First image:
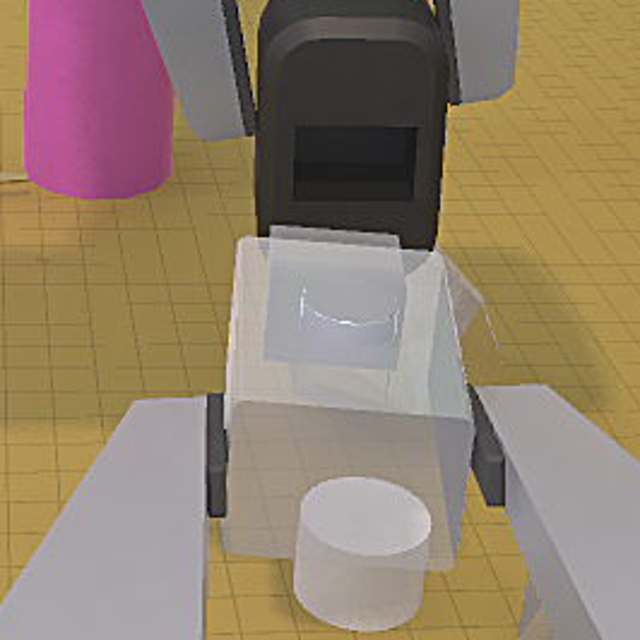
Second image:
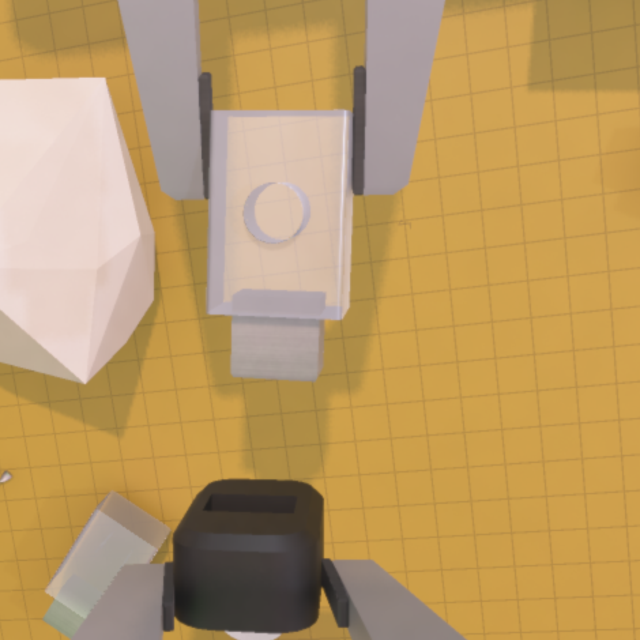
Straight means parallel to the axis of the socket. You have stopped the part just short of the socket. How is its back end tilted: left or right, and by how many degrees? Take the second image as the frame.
Right, 2.0°

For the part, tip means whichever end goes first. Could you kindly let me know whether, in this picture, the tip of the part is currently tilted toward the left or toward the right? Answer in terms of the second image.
The tip is tilted toward the left.

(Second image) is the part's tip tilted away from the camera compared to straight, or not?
yes

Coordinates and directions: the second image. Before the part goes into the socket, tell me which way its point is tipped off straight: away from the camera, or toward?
Away

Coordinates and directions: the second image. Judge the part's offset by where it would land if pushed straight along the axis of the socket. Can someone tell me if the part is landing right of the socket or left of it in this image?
It's landing right of it.

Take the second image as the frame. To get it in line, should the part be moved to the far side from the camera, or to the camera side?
To the camera side, 1 mm.

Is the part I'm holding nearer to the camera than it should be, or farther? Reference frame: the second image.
It's farther than it should be.
